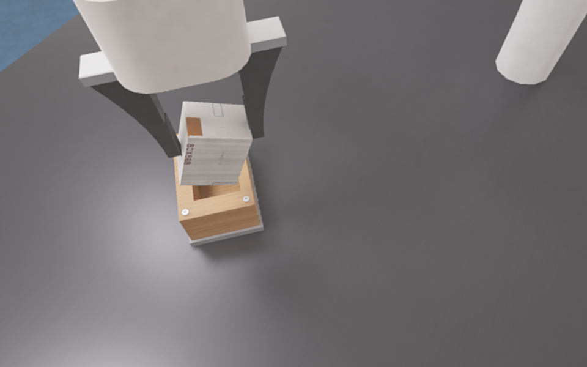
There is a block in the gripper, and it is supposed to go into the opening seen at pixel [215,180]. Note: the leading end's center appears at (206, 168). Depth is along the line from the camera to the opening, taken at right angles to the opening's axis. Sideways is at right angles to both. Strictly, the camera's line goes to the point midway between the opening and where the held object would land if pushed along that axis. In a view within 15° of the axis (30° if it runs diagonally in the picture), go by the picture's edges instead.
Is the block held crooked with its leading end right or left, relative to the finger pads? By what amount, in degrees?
22 degrees left
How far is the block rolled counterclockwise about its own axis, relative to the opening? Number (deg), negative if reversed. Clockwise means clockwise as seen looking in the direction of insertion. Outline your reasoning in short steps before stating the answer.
Across its leading end, its midline runs from (179, 168) to (231, 168)
Matched to the opening, that would run from (179, 168) to (231, 169)
So it's rolled about 1° counterclockwise
Answer: 1
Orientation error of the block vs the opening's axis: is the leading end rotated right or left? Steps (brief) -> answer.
Leading end at (206, 168)
30 mm back along its center line: (213, 138)
If it were straight, that would be at (194, 140)
The difference has a component of 18.6 px right
At about 1.71 px/mm, that's 18.6 / 1.71 = 10.9 mm
Its back end leans asin(10.9 / 30) = 21° that way, so its leading end points left
Answer: Left
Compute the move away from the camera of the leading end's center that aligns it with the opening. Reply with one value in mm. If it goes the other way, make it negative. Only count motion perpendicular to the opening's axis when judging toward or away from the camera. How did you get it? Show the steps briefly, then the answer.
Leading end at (206, 168), opening at (215, 180)
Gap along the axis ≈ 47.1 mm
Pushed straight in, it lands at (220, 204)
Its miss has a component of 23.6 px towards the camera
Scale that way ≈ 1.08 px/mm
Offset = 23.6 / 1.08 = 21.9 mm
Answer: 21.9
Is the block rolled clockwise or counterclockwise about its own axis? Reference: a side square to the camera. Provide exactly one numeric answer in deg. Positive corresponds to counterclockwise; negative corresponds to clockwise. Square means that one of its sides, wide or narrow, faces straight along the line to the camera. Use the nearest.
18
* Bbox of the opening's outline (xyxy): [190, 161, 240, 201]
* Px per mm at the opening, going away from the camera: 1.0
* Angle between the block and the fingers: 22 degrees
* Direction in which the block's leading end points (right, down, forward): [-0.31, 0.58, 0.75]
